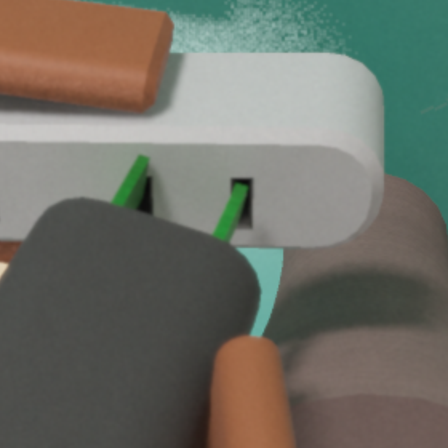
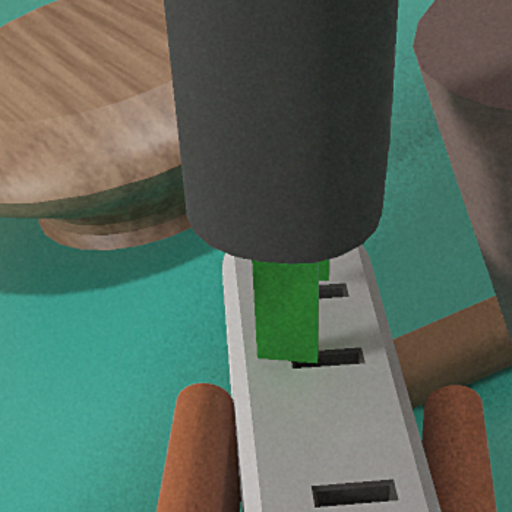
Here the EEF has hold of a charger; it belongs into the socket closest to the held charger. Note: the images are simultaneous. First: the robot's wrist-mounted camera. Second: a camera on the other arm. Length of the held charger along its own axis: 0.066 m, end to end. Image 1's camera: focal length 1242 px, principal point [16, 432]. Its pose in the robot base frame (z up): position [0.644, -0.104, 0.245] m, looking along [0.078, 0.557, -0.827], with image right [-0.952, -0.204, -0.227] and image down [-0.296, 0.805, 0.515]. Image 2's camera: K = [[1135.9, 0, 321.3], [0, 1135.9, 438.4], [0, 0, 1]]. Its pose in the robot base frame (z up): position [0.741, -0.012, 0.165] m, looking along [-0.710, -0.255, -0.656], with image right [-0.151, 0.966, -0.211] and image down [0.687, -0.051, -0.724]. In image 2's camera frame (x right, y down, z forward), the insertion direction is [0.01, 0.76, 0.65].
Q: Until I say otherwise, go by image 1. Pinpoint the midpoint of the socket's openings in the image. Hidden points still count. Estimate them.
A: [191, 202]
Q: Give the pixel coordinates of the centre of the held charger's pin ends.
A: [188, 189]
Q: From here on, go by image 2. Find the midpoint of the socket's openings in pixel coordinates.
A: [320, 323]
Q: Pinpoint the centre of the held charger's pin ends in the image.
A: [294, 316]
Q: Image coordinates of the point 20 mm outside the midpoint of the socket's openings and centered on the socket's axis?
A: [319, 156]
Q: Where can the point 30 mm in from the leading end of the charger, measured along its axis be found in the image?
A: [290, 70]
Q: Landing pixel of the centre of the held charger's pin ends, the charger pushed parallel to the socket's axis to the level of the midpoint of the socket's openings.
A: [295, 326]
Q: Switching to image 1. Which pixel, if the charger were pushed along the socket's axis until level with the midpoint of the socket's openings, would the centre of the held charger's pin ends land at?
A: [189, 183]
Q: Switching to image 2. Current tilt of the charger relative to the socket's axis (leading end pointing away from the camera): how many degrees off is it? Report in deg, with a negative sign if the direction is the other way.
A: 10
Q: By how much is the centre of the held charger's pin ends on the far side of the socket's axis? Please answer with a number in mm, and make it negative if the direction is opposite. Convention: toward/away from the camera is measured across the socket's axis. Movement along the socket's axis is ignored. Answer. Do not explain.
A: 0
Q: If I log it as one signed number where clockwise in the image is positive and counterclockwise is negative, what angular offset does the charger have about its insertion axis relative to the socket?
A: 12°
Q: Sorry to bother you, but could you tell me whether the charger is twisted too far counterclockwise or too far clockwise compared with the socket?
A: Clockwise
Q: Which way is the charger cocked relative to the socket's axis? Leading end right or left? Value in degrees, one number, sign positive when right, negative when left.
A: 0
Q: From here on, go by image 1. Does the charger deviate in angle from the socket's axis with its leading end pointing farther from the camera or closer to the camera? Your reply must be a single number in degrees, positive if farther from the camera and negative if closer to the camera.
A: -1
